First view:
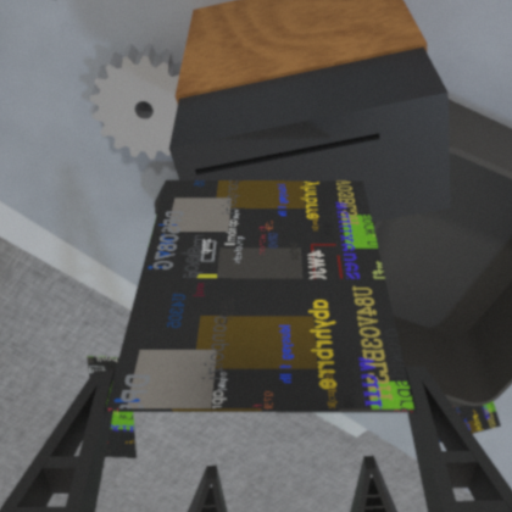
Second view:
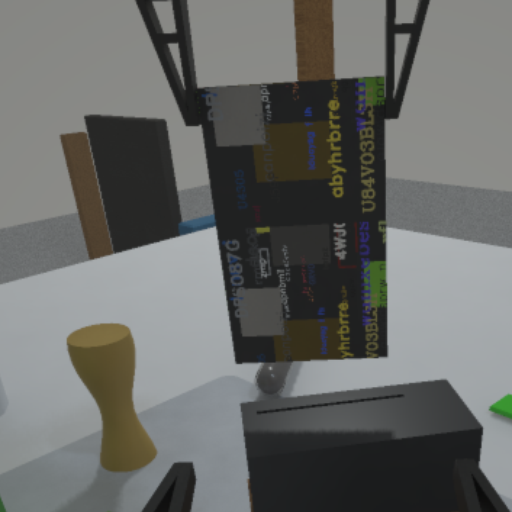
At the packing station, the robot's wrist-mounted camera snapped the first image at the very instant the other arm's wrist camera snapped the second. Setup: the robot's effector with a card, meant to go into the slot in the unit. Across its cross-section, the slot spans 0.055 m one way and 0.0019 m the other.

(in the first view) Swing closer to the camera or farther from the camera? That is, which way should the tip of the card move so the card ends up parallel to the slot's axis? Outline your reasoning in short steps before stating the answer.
Tip at (264, 181)
50 mm back along its center line: (262, 289)
If it were straight, that would be at (267, 297)
The difference has a component of 7.5 px closer to the camera
At about 3.6 px/mm, that's 7.5 / 3.6 = 2.1 mm
Its tail end leans asin(2.1 / 50) = 2° that way, so its tip points farther from the camera
Answer: closer

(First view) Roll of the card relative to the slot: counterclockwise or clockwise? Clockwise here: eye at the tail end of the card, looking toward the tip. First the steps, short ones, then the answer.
Across its tip, its midline runs from (170, 181) to (357, 182)
Matched to the slot, that would run from (174, 198) to (357, 164)
So it's rolled about 12° clockwise
Answer: clockwise

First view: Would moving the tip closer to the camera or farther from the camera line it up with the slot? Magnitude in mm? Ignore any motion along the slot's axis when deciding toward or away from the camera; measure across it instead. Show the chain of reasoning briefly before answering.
The first view: tip at (264, 181), slot at (286, 154)
The second view: tip at (311, 360), slot at (331, 403)
Let g be the gap along the axis, d the offset away from the first view's camera, and s the offset to the right in the first view
s ≈ -6.5 mm
In the first view it looks 6.7 mm out along the axis: 0.46 g + 0.89 d + 0.03 s = 6.7
In the second view it looks 15.7 mm out along the axis: 0.87 g - 0.49 d + 0.01 s = 15.7
Solving: g = 17.4 mm, d = -1.3 mm
Answer: farther, 1.3 mm

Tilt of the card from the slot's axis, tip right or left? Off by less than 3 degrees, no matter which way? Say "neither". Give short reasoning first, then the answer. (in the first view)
Tip at (264, 181)
50 mm back along its center line: (262, 289)
If it were straight, that would be at (267, 297)
The difference has a component of 4.6 px left
At about 4.6 px/mm, that's 4.6 / 4.6 = 1.0 mm
Its tail end leans asin(1.0 / 50) = 1° that way, so its tip points right
Answer: neither
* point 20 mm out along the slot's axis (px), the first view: (288, 189)
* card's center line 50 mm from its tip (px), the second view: (299, 213)
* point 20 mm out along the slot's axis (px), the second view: (329, 354)
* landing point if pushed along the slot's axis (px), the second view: (313, 403)
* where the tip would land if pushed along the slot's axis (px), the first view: (263, 152)

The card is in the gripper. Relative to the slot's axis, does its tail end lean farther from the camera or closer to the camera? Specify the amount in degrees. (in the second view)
farther, 2 degrees

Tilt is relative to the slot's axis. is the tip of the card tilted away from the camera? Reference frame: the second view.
no

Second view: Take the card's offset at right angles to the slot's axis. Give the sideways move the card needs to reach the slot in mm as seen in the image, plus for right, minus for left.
+6.5 mm

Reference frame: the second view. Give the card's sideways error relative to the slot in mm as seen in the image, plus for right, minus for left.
-6.5 mm
